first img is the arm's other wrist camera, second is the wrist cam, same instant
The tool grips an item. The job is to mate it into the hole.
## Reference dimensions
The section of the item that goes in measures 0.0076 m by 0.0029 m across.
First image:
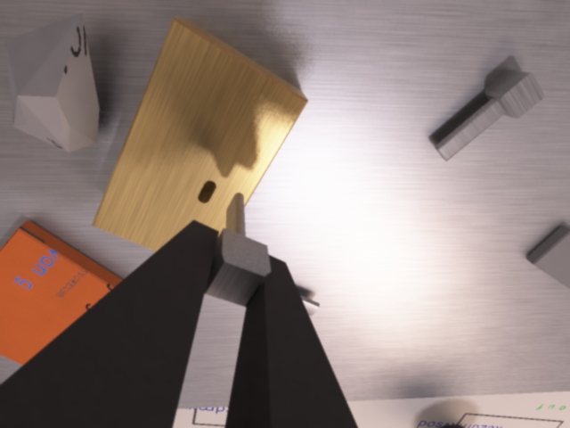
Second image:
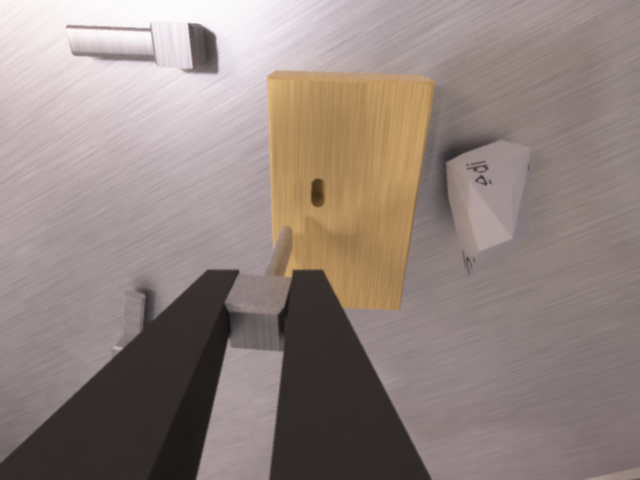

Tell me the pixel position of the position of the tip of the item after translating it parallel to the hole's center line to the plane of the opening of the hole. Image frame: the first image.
(237, 183)
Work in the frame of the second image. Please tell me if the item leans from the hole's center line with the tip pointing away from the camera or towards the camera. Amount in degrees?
1.3° towards
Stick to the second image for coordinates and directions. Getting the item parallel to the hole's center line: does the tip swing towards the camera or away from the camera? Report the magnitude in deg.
1.3° away
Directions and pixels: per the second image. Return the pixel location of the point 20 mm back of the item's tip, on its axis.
(271, 283)
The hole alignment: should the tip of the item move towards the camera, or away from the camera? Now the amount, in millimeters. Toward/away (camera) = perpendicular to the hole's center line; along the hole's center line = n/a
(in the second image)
8 mm towards
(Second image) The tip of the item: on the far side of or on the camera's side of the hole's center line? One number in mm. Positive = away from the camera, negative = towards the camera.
+8
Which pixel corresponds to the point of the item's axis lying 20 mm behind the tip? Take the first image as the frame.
(235, 242)
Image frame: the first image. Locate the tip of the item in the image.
(235, 203)
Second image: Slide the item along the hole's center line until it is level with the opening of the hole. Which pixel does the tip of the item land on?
(292, 215)
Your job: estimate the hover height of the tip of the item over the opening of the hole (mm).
14
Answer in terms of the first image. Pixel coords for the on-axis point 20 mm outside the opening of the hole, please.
(197, 222)
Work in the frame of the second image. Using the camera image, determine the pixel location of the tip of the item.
(287, 238)
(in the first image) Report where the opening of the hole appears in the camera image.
(207, 192)
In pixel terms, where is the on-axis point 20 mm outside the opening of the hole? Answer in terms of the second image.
(315, 223)
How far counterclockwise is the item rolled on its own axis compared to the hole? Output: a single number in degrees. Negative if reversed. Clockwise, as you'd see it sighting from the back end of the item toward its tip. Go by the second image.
+0.9
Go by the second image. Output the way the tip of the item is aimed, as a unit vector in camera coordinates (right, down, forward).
[0.09, -0.48, 0.87]
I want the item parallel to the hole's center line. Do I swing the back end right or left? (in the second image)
Right
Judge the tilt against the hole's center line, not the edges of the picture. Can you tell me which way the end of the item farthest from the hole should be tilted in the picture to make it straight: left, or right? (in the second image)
Right
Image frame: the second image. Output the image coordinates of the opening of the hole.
(318, 193)
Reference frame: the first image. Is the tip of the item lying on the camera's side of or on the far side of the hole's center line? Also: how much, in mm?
5 mm to the camera's side
